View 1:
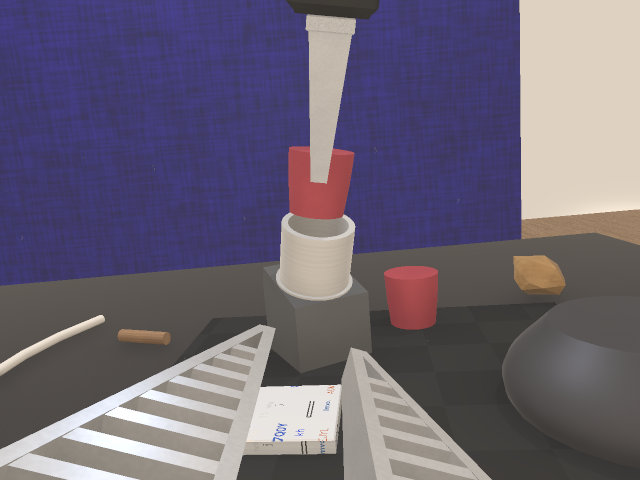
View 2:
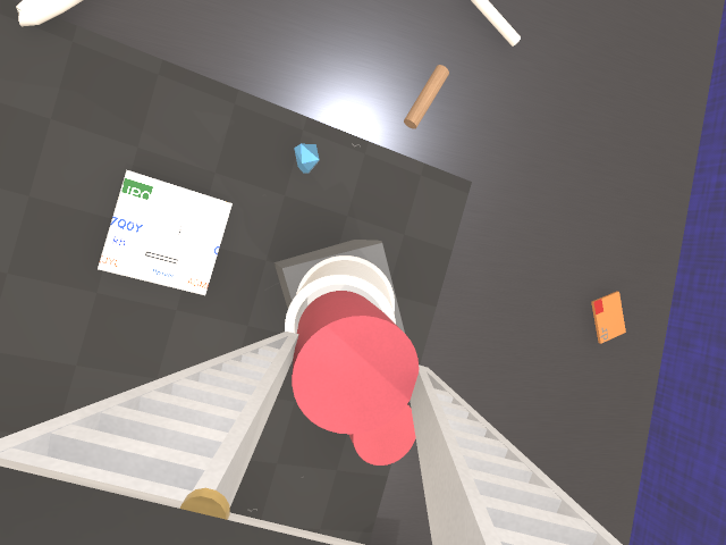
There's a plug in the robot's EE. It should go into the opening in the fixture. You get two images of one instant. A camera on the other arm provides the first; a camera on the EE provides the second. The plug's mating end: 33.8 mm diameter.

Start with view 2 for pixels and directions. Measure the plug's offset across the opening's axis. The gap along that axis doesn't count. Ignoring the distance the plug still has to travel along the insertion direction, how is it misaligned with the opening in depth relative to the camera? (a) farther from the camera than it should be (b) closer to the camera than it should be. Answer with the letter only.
b
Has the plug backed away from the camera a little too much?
No
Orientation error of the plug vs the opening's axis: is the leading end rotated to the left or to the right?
Left
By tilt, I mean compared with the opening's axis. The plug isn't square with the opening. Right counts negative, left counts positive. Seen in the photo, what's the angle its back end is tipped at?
-12°
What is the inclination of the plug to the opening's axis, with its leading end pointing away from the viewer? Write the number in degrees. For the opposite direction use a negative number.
-1
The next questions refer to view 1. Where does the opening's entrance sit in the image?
[318, 223]
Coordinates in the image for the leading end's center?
[316, 212]
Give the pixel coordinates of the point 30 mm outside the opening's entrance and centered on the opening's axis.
[322, 173]
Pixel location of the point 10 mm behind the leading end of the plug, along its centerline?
[317, 195]
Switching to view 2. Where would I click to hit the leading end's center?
[339, 330]
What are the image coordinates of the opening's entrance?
[340, 329]
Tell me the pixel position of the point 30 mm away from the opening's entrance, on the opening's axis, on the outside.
[334, 360]
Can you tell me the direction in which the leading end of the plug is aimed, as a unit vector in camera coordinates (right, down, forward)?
[-0.19, -0.23, 0.95]
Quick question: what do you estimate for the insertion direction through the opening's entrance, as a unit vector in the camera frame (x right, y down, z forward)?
[0.01, -0.18, 0.98]
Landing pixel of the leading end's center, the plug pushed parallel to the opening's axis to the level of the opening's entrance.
[340, 325]
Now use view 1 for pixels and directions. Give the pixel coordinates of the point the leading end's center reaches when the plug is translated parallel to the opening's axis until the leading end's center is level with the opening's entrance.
[315, 223]
